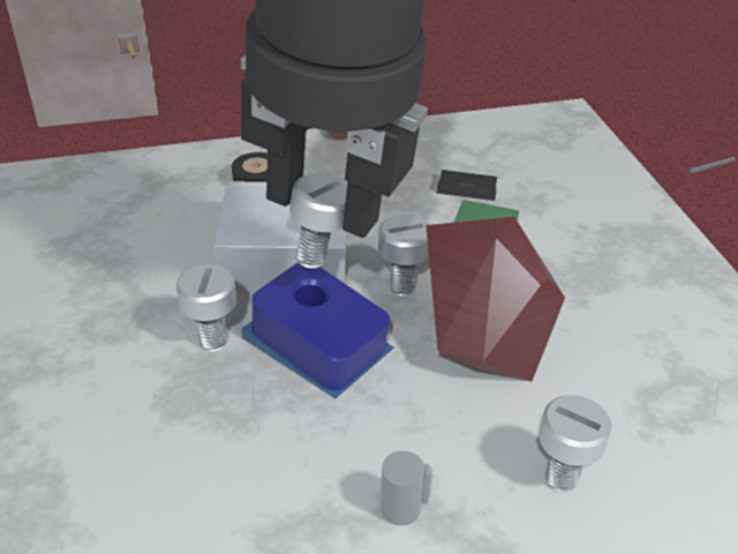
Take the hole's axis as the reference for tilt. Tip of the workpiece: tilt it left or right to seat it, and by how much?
Right by 6°
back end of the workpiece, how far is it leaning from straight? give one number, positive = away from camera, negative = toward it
+3°
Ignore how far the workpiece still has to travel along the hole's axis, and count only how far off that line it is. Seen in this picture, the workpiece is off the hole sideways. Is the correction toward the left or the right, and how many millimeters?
Toward the right, 2.0 mm
